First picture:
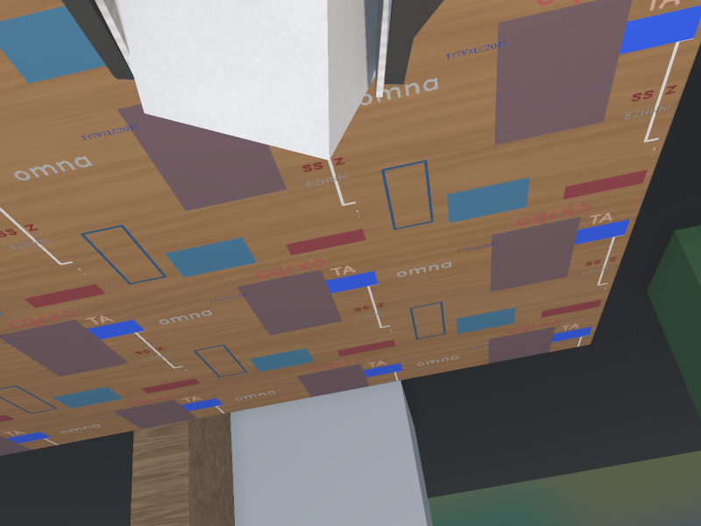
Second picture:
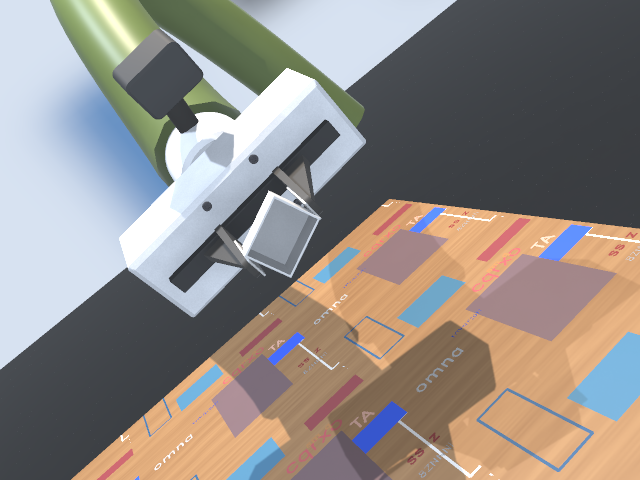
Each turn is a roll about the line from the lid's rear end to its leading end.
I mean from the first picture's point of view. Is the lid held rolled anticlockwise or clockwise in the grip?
clockwise
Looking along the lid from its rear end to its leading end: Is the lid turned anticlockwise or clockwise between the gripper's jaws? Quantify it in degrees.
clockwise, 18.8°
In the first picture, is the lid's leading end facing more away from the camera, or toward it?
away
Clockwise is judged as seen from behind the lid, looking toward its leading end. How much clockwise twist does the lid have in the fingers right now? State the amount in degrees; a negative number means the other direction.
18.8
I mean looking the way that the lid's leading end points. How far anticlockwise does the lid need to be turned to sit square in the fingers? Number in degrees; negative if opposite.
18.8
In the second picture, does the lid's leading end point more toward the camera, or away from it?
toward
